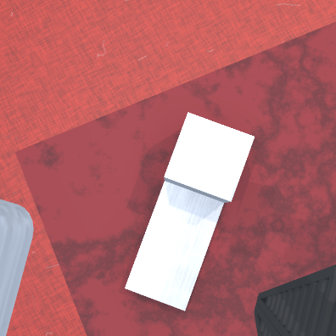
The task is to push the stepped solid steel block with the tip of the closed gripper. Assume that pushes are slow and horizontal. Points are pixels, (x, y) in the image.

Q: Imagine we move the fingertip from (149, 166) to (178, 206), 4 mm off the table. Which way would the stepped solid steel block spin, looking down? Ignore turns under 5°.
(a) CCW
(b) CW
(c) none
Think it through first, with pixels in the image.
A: In the image, it goes mostly down.
The center of mass is at (197, 183).
The push's line passes left of the center of mass.
Pushing down, left of the center of mass, turns it counterclockwise.
Answer: a
